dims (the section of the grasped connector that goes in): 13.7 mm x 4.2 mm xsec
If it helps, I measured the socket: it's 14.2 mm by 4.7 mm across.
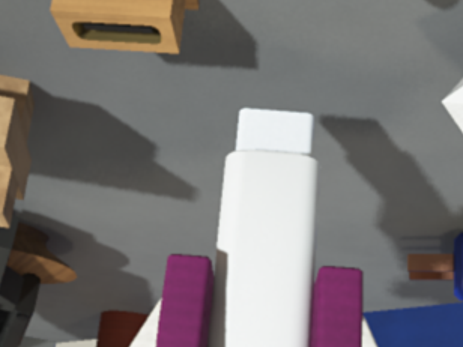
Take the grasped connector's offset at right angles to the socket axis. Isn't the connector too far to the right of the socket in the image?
Yes

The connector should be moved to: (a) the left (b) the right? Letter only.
a

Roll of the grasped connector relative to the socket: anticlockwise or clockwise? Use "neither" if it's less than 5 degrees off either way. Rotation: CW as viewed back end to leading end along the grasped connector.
neither

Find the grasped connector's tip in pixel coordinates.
[276, 115]

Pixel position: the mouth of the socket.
[117, 33]

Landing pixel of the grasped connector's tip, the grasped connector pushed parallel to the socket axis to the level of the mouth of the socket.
[278, 97]

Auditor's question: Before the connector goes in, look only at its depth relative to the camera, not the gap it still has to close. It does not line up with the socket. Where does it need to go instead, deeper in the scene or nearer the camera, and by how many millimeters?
Nearer the camera, 11.5 mm

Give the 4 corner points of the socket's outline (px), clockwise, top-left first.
[68, 20], [158, 25], [163, 44], [78, 39]

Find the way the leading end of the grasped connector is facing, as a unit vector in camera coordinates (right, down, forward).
[0.08, -0.96, 0.26]

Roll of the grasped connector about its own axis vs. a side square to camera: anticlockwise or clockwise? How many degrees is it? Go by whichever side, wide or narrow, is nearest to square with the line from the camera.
0 degrees
